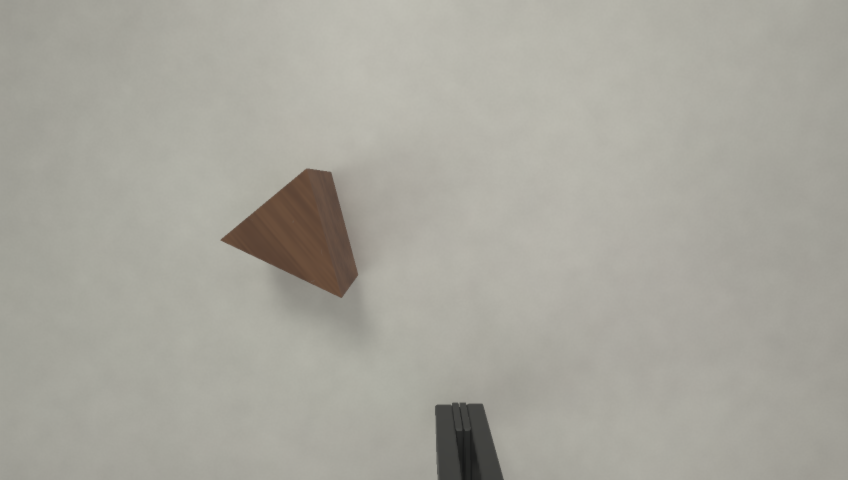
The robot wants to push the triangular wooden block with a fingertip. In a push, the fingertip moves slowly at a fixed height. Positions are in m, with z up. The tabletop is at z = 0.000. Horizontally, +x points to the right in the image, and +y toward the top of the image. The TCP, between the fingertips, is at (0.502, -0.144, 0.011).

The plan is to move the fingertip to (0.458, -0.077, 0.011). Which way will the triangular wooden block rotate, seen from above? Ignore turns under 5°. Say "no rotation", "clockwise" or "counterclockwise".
counterclockwise
